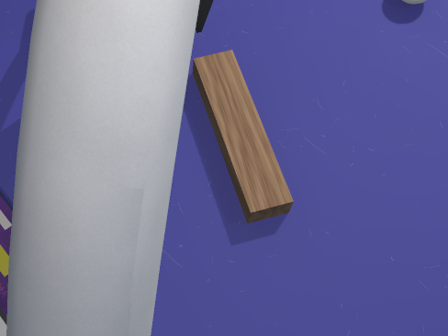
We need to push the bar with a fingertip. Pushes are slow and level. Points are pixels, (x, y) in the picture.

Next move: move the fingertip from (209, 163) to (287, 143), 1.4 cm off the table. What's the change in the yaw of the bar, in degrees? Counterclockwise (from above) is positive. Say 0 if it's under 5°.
37
